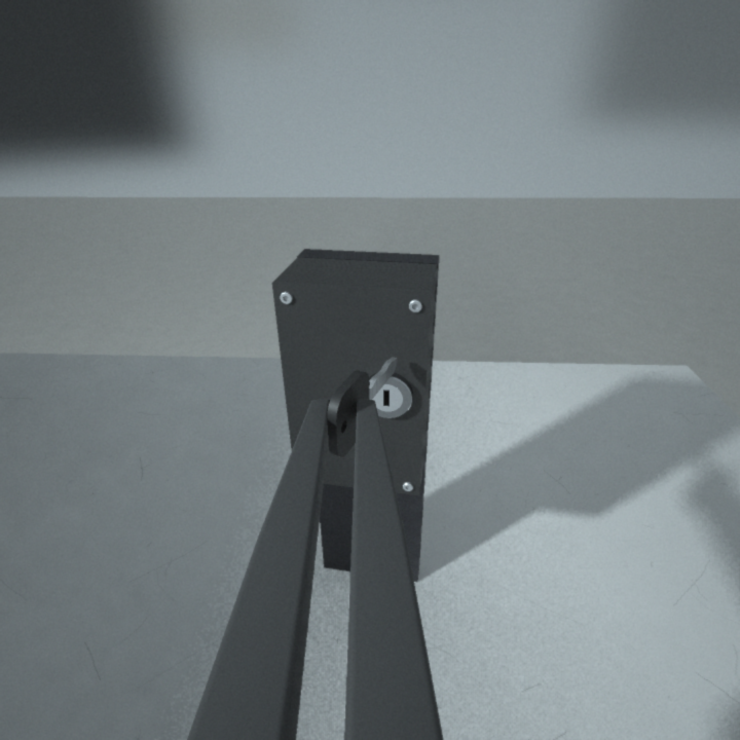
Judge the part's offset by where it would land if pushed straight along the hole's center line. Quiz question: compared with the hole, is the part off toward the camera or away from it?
Toward it
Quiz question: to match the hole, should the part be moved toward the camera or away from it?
Away from it
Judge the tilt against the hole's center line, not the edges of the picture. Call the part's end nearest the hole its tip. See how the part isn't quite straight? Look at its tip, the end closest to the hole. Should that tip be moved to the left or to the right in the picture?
Left
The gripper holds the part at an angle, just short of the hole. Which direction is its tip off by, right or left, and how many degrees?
Right, 14 degrees
